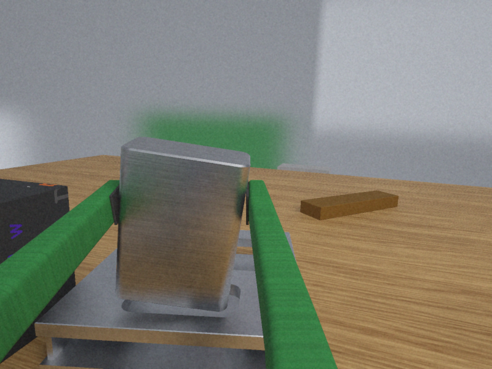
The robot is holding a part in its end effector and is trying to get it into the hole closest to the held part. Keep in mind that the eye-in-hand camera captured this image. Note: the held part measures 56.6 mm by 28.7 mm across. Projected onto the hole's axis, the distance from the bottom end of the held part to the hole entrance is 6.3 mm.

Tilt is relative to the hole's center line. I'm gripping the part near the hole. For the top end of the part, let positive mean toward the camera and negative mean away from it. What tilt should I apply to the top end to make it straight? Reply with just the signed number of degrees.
-7
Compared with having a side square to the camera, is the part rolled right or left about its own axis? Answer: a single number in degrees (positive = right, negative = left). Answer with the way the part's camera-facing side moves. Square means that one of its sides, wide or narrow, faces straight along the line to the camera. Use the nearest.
-8
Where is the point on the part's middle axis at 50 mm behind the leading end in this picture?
(184, 202)
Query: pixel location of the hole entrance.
(184, 296)
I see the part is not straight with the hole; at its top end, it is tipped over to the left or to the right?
It is tipped to the right.
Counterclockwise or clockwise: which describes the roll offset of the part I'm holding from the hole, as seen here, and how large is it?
Counterclockwise, 3°.
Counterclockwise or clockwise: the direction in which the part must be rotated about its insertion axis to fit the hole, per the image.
clockwise
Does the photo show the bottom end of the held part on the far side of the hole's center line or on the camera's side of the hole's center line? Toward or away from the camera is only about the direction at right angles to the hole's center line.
Camera's side
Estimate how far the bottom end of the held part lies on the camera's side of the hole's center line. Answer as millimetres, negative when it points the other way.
2.1
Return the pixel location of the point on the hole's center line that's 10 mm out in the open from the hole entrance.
(183, 279)
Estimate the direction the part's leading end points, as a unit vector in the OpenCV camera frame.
[-0.15, 0.94, 0.30]
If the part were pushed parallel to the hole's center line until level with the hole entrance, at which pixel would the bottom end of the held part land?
(175, 299)
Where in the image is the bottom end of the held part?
(175, 288)
